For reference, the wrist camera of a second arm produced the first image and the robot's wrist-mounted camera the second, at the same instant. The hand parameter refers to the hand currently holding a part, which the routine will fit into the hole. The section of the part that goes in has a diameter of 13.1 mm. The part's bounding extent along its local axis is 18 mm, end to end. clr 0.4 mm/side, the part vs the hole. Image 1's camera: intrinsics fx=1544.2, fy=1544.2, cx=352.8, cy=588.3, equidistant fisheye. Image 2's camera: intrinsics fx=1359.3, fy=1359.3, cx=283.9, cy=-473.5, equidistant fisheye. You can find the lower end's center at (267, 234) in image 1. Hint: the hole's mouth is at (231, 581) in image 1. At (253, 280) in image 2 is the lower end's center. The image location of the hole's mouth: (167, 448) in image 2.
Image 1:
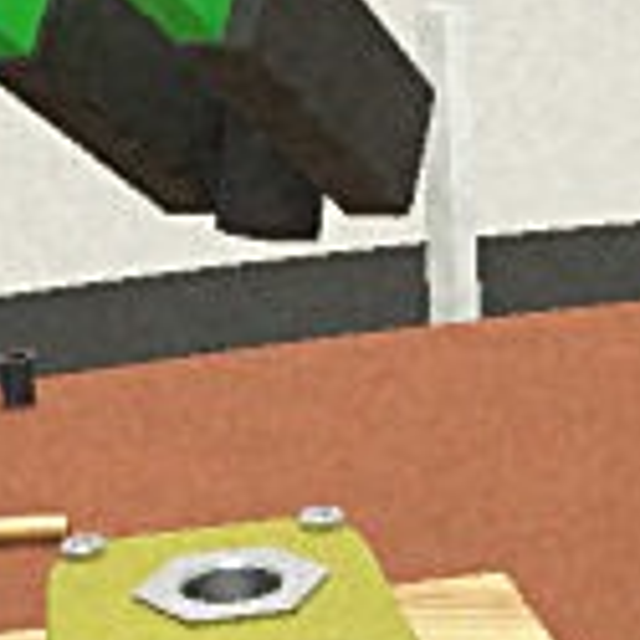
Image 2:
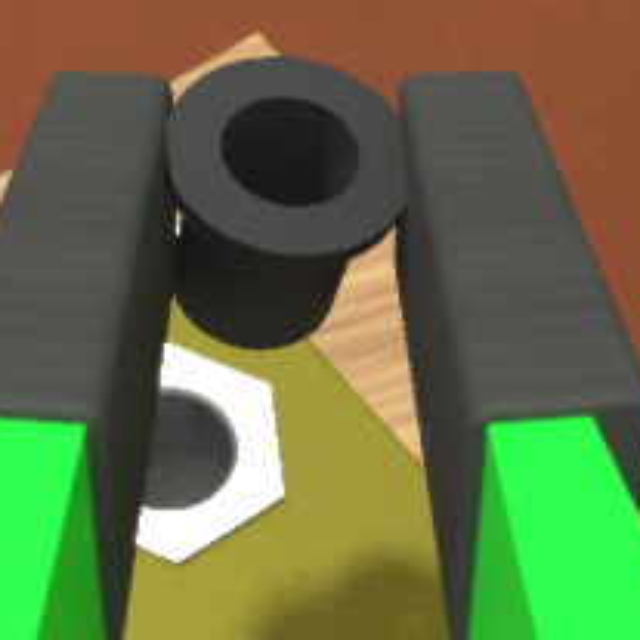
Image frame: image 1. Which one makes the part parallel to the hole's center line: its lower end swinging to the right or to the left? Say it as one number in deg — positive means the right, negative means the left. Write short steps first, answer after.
Lower end at (267, 234)
10 mm back along its center line: (277, 154)
If it were straight, that would be at (261, 153)
The difference has a component of 16.1 px to the right
At about 8.24 px/mm, that's 16.1 / 8.24 = 2.0 mm
Its top leans asin(2.0 / 10) = 12° that way, so its lower end points to the left
Answer: 12
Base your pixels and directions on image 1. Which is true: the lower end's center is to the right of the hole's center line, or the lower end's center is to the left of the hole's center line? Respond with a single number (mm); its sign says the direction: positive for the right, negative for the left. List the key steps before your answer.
Lower end at (267, 234), hole at (231, 581)
Gap along the axis ≈ 47.8 mm
Pushed straight in, it lands at (294, 591)
Its miss has a component of 62.3 px to the right
Scale that way ≈ 7.45 px/mm
Offset = 62.3 / 7.45 = 8.4 mm
Answer: 8.4
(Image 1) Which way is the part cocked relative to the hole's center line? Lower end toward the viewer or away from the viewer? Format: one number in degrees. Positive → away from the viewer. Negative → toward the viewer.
-1
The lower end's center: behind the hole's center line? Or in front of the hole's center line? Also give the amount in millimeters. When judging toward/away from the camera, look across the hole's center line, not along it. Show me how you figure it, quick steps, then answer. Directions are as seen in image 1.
Image 1: lower end at (267, 234), hole at (231, 581)
Image 2: lower end at (253, 280), hole at (167, 448)
Let g be the gap along the axis, d the offset away from image 1's camera, and s the offset to the right in image 1
s ≈ 8.4 mm
In image 1 it looks 42.0 mm out along the axis: 0.93 g + 0.38 d - 0.01 s = 42.0
In image 2 it looks 11.9 mm out along the axis: 0.31 g + 0.91 d + 0.27 s = 11.9
Solving: g = 47.5 mm, d = -5.6 mm
Answer: 5.6 mm in front
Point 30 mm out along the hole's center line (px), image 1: (211, 367)
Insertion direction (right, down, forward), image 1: [0.06, 0.92, 0.39]
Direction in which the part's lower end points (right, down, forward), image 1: [-0.13, 0.92, 0.36]
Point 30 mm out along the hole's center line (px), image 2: (143, 351)
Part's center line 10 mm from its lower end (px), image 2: (272, 213)
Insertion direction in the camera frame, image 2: [0.00, 0.83, 0.55]
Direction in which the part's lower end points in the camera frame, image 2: [-0.16, 0.88, 0.45]
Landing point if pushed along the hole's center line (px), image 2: (262, 454)
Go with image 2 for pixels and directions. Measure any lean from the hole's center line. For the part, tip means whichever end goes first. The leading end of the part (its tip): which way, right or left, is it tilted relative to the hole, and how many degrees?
Left, 10°
